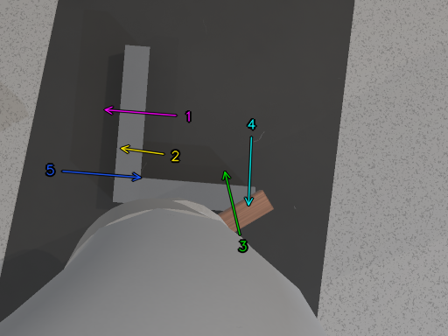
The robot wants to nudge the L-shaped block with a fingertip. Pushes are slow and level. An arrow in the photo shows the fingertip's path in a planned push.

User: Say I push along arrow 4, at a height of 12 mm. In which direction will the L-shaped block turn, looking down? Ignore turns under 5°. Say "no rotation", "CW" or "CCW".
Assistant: CW

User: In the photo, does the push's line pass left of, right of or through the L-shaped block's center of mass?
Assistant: Right of it

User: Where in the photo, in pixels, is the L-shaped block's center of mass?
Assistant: (157, 153)

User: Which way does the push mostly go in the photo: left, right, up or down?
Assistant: down

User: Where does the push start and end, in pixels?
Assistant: From (251, 137) to (248, 204)
